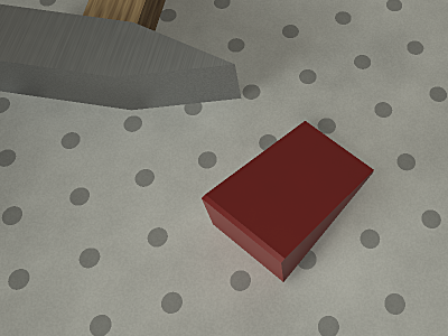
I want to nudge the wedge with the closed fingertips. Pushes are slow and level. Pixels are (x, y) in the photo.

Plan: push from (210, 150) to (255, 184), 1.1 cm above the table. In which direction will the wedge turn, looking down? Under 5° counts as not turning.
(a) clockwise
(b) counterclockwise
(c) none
c
